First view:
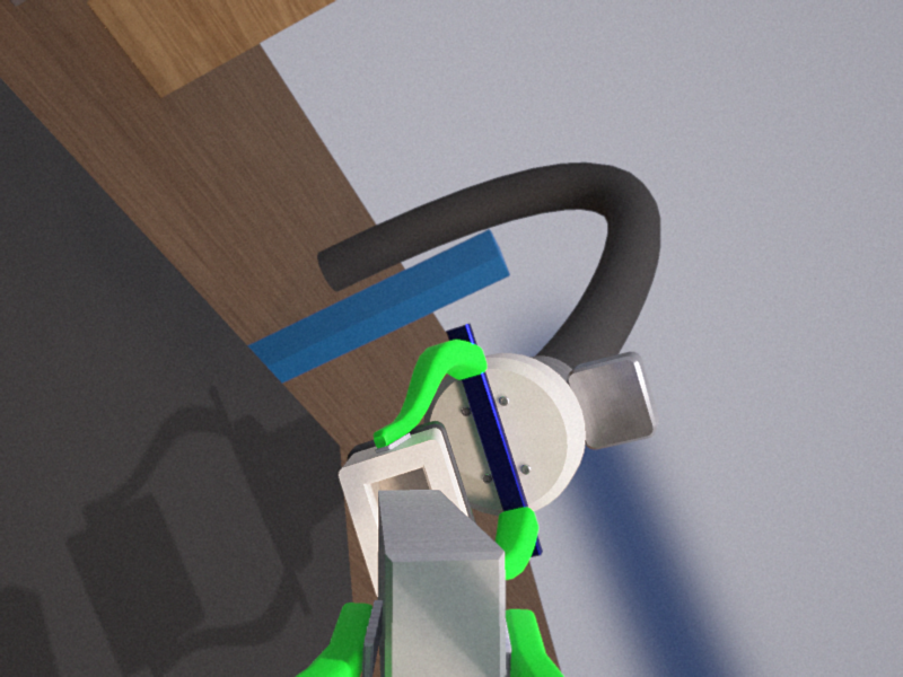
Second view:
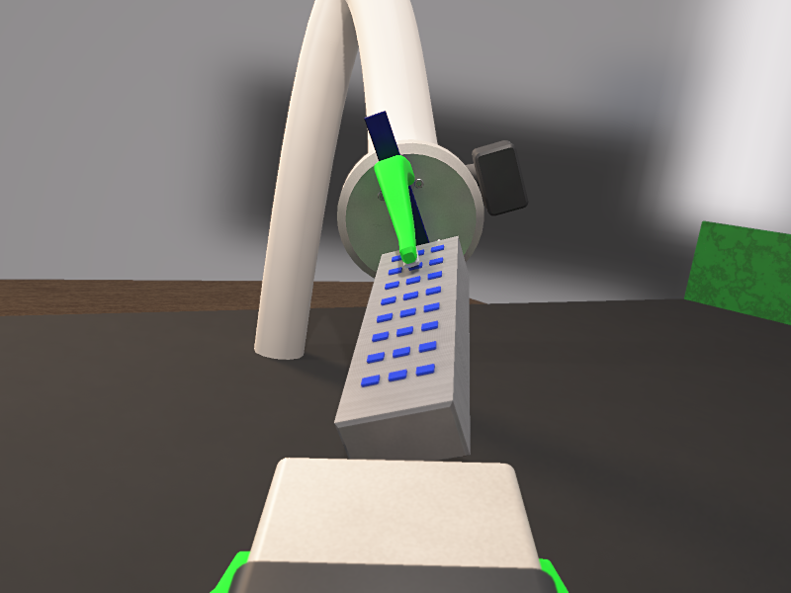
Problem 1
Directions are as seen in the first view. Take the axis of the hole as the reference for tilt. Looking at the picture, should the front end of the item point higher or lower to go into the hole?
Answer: higher

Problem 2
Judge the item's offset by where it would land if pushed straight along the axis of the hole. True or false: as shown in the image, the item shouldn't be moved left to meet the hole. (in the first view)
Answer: False

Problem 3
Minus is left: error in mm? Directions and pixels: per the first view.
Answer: 1.4 mm

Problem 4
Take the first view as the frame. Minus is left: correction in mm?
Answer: -1.4 mm

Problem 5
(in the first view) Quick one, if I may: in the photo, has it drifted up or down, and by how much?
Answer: Up, 2.1 mm

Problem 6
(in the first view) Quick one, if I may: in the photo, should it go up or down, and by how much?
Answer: Down, 2.1 mm

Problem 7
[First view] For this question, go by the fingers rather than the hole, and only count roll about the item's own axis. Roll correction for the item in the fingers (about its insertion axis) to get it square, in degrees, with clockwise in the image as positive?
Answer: 3°

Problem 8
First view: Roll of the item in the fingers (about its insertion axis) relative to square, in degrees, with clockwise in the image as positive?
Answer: -3°

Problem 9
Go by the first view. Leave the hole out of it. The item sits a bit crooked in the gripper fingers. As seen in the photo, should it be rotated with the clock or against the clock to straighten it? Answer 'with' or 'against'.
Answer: with

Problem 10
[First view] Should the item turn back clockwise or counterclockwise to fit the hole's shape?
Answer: counterclockwise

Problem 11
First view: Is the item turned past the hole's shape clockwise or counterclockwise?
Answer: clockwise

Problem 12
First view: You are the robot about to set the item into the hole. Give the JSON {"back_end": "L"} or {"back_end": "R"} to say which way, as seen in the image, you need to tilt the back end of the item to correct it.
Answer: {"back_end": "L"}
